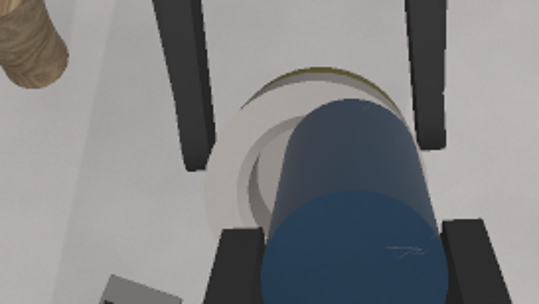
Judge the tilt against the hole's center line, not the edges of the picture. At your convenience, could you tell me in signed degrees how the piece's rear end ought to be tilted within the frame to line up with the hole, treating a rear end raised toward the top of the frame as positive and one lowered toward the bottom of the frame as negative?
+6°
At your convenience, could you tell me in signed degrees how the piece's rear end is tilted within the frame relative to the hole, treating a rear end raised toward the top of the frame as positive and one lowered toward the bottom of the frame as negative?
-6°
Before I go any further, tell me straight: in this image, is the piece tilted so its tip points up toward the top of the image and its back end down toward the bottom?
Yes
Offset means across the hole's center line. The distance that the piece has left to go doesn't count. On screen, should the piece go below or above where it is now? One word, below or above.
below
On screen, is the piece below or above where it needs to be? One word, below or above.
above
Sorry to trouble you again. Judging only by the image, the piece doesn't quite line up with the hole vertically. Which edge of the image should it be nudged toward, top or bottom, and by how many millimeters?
Bottom, 3.9 mm
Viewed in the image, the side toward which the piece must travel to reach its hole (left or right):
Left
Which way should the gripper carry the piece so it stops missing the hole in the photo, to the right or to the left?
It should carry it to the left.
